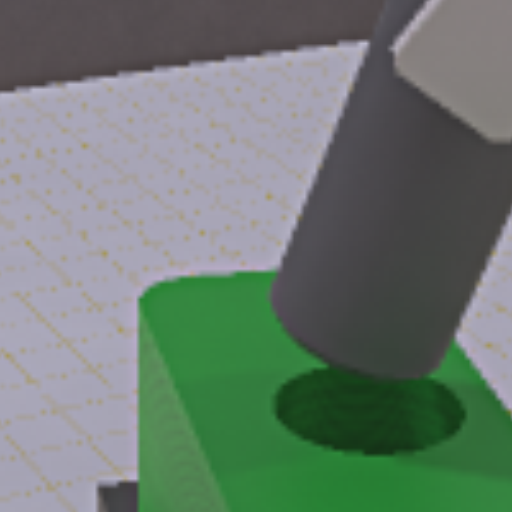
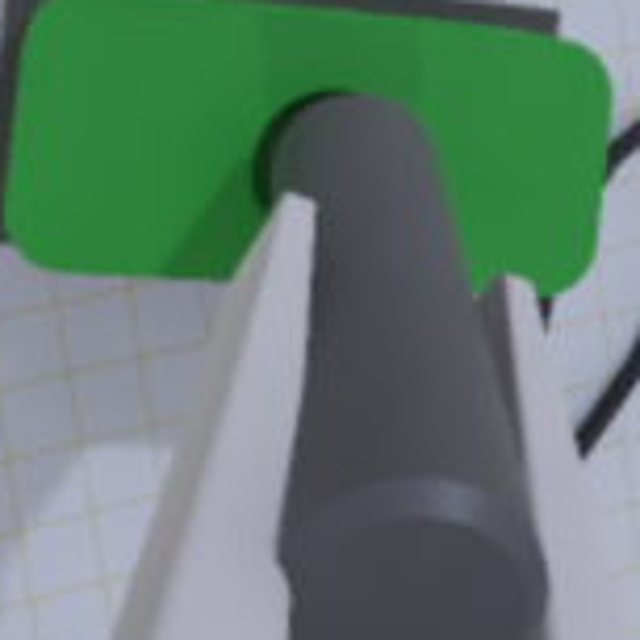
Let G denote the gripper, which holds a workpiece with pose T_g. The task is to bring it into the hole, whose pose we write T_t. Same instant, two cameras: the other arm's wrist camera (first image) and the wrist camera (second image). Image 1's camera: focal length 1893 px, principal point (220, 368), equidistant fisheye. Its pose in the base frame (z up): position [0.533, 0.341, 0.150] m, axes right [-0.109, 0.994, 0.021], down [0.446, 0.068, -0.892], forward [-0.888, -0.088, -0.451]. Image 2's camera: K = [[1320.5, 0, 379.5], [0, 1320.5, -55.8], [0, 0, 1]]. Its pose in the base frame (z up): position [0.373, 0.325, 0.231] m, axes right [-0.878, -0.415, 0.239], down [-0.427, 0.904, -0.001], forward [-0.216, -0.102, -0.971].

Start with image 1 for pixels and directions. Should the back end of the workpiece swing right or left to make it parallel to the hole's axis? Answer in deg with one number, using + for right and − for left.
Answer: -18
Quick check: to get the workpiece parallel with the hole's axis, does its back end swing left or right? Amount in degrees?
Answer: left, 18 degrees
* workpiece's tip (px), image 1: (351, 336)
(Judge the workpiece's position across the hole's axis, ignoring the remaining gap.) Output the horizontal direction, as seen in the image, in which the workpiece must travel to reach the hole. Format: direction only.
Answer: right
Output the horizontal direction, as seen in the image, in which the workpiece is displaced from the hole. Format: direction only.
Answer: left
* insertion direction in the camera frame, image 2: [-0.24, 0.00, 0.97]
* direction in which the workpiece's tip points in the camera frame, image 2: [-0.07, -0.27, 0.96]
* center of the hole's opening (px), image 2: (331, 170)
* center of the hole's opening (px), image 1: (369, 407)
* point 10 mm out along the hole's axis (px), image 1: (373, 335)
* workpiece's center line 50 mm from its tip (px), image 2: (379, 367)
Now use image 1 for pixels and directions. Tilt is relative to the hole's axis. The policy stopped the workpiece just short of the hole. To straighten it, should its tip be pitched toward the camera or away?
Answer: Its tip should be pitched toward the camera.
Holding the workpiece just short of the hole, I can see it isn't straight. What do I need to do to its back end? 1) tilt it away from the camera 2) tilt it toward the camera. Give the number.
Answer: 1
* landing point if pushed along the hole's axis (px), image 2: (339, 153)
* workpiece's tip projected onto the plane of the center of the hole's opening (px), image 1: (347, 405)
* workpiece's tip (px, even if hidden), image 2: (354, 164)
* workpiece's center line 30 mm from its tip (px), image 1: (442, 125)
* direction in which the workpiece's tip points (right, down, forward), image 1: [-0.33, 0.81, 0.48]
